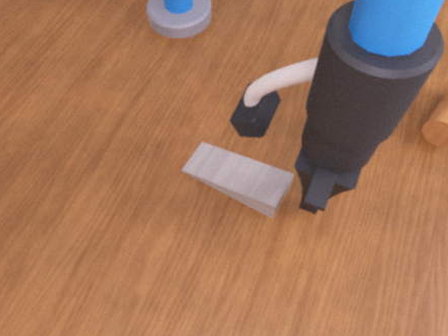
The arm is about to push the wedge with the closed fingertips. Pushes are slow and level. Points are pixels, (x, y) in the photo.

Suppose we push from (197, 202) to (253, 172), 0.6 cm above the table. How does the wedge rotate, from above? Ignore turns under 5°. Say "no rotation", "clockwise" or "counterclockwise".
clockwise
